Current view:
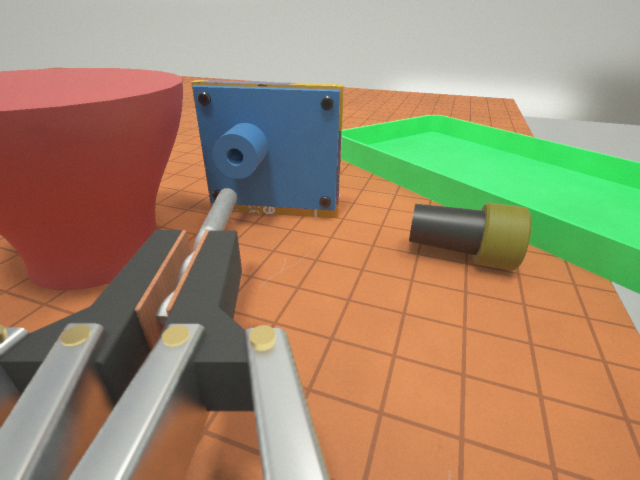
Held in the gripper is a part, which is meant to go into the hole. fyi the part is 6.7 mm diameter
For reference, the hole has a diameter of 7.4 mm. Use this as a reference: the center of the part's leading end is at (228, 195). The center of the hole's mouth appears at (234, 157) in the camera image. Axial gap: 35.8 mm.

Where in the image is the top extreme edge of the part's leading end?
(227, 189)
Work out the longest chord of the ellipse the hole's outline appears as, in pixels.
17 px
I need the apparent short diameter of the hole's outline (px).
14 px
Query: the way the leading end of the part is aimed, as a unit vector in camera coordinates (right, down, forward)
[-0.01, -0.53, 0.85]
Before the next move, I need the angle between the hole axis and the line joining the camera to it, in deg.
26°
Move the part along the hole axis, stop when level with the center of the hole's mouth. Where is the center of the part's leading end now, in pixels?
(253, 163)
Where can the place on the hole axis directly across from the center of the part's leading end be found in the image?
(205, 187)
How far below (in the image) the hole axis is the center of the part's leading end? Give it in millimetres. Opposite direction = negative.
+2.8
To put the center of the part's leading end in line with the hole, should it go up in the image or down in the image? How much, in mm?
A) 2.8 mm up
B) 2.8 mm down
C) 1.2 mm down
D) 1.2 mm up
A
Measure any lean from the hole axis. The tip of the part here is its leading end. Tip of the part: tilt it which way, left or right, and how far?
7° to the right
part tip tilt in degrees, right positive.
-7
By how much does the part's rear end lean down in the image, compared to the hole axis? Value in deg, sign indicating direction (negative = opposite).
+1
